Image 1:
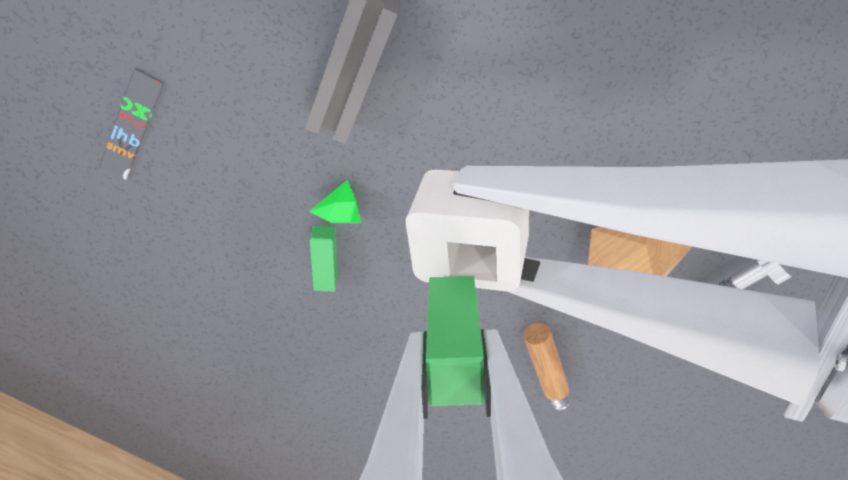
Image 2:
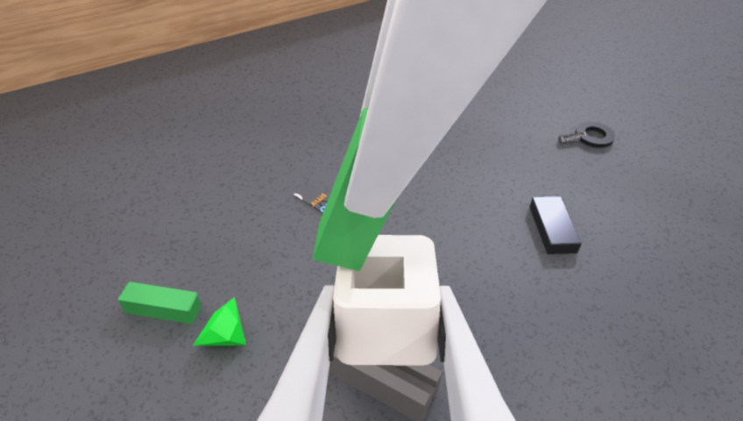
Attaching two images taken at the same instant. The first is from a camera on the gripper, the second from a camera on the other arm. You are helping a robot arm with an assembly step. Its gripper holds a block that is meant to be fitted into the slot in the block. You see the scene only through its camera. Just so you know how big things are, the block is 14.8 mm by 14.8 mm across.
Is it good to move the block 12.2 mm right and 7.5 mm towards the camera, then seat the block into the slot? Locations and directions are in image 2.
Not yet. Tilt the block's tail end 18 degrees left and 16 degrees away from the camera, pivoting on its leading end. Then make that move, and guide it straight in.
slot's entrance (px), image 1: [472, 262]
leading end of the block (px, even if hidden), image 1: [452, 295]
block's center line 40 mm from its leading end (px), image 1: [455, 364]
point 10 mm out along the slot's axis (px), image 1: [466, 284]
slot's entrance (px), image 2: [378, 271]
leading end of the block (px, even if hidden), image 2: [338, 248]
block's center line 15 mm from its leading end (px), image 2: [351, 217]
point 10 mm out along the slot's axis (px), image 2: [378, 245]
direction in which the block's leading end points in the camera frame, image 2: [-0.32, 0.66, 0.68]
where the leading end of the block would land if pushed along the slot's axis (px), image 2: [338, 258]
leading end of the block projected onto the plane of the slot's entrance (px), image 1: [454, 286]

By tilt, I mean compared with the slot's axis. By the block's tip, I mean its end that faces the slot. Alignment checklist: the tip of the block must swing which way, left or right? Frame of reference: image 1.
right
